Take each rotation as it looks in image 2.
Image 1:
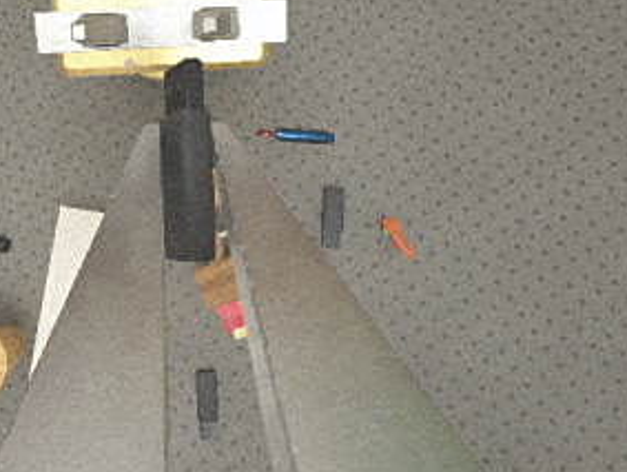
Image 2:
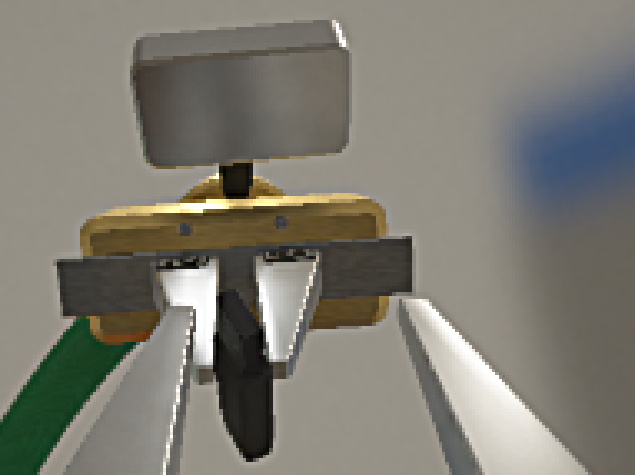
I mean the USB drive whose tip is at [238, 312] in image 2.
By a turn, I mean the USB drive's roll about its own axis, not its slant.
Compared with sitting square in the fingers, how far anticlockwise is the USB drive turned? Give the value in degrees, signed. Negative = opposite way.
23
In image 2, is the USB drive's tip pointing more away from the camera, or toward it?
Toward
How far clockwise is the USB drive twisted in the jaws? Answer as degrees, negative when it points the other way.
-23
